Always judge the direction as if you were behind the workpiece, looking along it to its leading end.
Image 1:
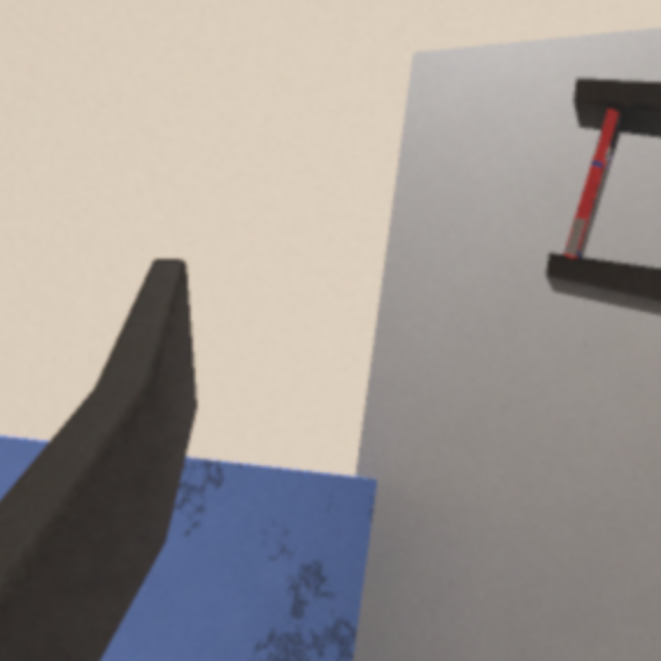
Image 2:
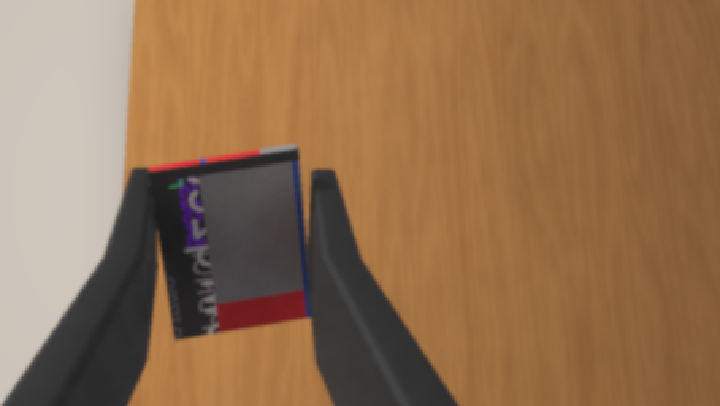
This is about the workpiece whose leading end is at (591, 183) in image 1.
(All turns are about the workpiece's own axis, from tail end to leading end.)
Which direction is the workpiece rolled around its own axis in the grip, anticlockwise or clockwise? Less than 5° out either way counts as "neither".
anticlockwise
